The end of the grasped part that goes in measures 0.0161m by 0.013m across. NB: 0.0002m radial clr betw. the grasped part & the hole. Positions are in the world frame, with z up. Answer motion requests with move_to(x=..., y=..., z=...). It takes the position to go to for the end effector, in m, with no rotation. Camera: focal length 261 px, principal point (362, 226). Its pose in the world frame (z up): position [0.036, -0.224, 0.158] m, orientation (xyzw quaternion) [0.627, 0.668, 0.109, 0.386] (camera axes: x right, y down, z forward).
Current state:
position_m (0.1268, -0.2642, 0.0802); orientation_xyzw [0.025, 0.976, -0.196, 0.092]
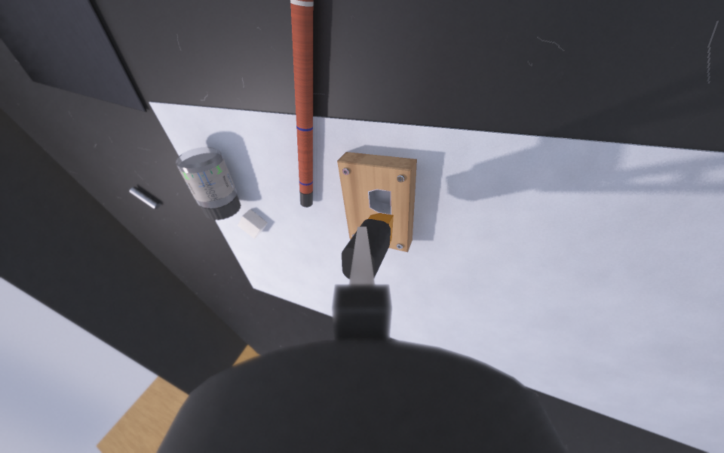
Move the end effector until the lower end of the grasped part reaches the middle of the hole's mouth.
move_to(x=0.1234, y=-0.2710, z=0.0633)
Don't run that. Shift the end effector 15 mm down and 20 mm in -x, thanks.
move_to(x=0.1068, y=-0.2642, z=0.0652)
